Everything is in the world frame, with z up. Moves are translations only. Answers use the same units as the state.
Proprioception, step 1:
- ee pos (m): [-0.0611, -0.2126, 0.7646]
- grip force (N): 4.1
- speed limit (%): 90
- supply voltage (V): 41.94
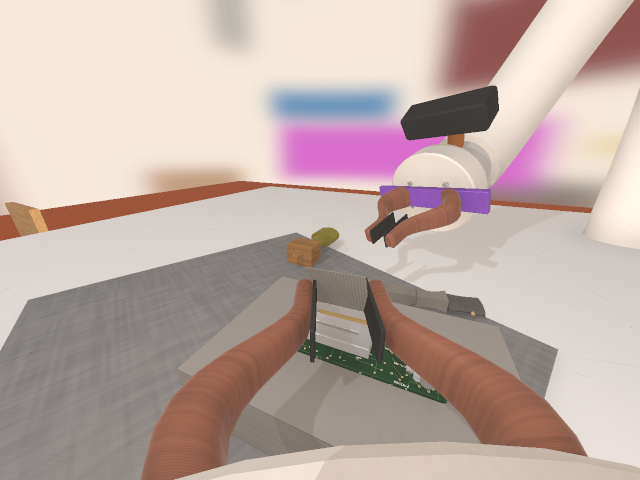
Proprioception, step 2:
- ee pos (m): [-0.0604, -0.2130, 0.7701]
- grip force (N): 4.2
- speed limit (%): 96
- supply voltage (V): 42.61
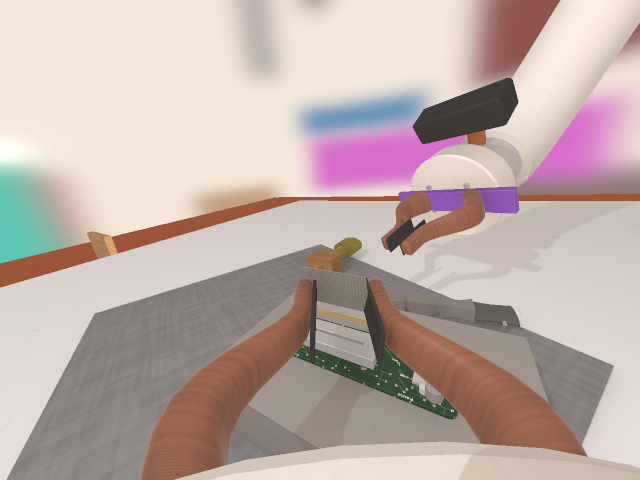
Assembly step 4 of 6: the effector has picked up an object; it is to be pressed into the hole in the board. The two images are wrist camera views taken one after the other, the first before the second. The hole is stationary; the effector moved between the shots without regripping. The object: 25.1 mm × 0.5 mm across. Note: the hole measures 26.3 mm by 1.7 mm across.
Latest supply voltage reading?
42.61 V
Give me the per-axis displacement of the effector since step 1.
[0.0007, -0.0004, 0.0055]
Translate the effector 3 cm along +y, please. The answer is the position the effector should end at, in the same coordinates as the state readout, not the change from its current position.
[-0.0604, -0.1830, 0.7701]
